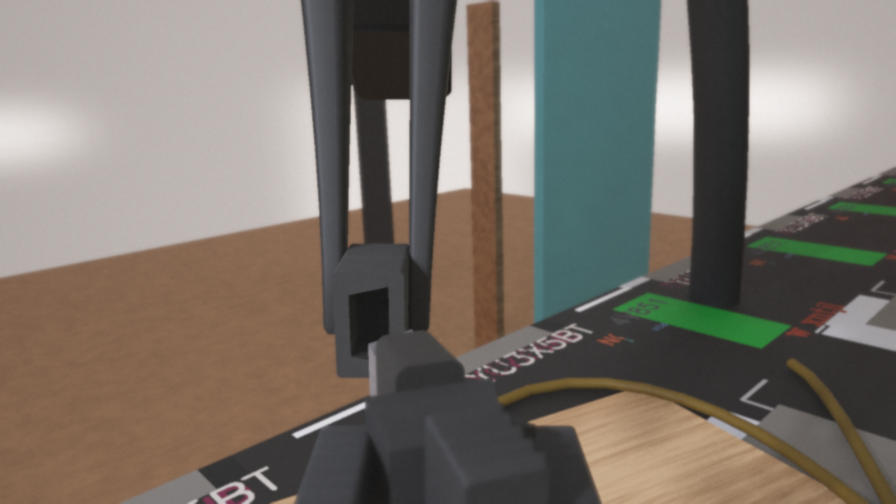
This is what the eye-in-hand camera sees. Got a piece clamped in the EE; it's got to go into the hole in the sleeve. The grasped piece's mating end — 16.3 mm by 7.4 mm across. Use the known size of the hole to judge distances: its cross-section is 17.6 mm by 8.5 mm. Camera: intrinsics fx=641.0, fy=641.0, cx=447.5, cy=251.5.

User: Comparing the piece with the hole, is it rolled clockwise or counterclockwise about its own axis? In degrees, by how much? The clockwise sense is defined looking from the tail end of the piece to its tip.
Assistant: 0 degrees
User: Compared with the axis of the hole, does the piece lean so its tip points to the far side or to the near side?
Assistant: Far side
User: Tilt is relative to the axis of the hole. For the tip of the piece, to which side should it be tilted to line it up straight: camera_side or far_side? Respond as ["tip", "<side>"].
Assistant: ["tip", "camera_side"]
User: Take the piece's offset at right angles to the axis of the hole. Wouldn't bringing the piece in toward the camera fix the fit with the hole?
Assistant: No
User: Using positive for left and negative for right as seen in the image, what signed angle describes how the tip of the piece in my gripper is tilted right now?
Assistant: 18°
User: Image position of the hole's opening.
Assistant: (369, 326)
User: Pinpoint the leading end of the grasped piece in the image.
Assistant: (389, 373)
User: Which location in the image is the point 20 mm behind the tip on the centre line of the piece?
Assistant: (422, 432)
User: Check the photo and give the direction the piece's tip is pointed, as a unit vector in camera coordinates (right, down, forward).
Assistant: [-0.32, -0.24, 0.92]
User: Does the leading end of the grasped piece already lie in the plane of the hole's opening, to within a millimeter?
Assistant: No
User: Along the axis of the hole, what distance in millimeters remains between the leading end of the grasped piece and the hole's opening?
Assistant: 27.5 mm
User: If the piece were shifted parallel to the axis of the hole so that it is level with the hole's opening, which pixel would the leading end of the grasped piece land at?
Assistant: (400, 315)
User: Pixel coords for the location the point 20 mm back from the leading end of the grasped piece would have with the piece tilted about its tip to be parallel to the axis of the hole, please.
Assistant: (376, 436)
